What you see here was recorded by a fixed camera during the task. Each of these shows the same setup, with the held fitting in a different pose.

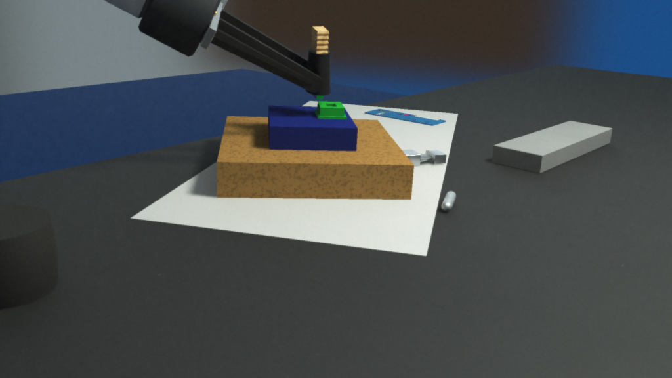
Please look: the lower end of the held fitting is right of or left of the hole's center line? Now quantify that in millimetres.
left, 12.3 mm

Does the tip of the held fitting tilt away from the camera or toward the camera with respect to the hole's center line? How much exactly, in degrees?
away, 10°
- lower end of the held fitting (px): [317, 96]
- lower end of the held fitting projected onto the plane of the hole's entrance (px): [317, 104]

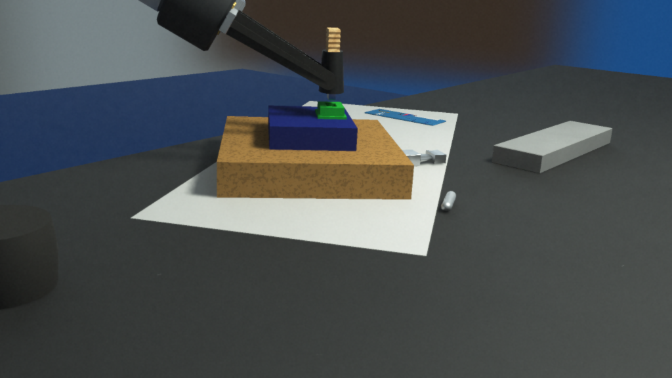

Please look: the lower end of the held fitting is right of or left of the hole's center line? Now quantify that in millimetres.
left, 0.1 mm

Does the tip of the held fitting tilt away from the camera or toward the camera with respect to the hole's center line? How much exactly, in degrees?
away, 1°
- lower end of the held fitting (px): [331, 98]
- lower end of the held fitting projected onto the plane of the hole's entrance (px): [330, 104]

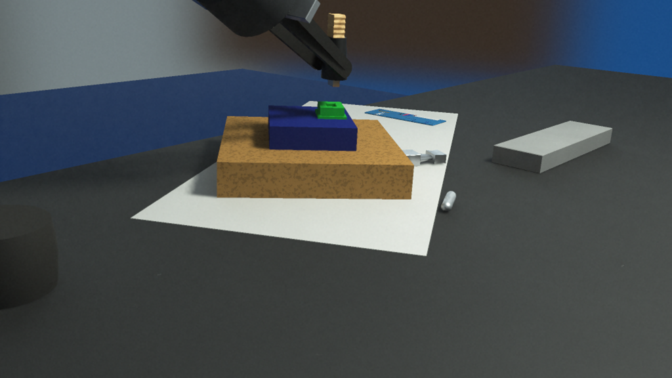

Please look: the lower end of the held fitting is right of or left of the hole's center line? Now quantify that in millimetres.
right, 1.6 mm

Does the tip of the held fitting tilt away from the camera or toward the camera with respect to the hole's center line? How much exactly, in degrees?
0°
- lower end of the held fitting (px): [333, 85]
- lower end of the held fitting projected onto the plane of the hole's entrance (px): [332, 105]

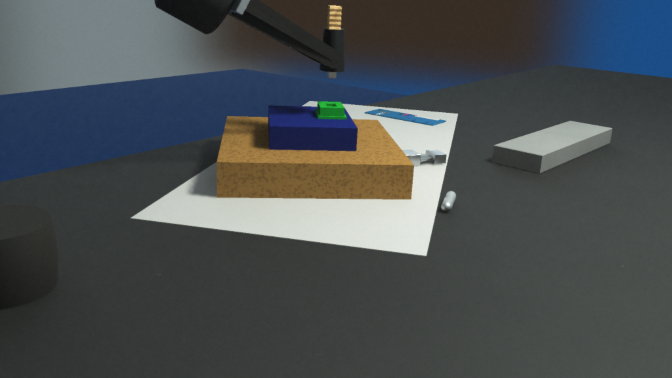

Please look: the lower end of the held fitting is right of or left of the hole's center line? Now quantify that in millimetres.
left, 0.3 mm

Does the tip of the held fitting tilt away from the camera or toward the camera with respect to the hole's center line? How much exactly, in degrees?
0°
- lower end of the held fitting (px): [331, 77]
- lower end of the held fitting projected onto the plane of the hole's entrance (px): [330, 104]

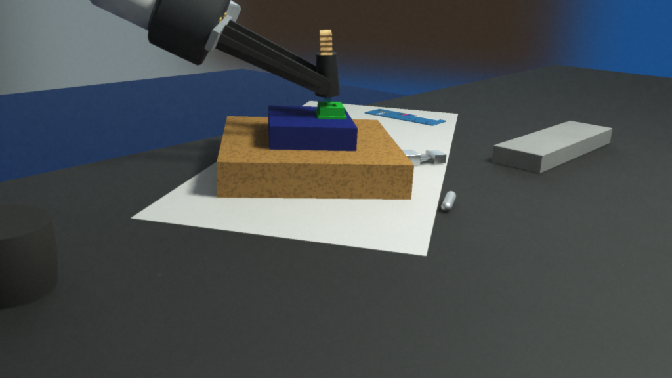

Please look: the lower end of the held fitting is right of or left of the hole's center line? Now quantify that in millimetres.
left, 3.1 mm

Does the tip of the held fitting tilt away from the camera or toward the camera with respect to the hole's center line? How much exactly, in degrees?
away, 4°
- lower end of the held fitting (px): [327, 100]
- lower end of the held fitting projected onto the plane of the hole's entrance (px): [327, 104]
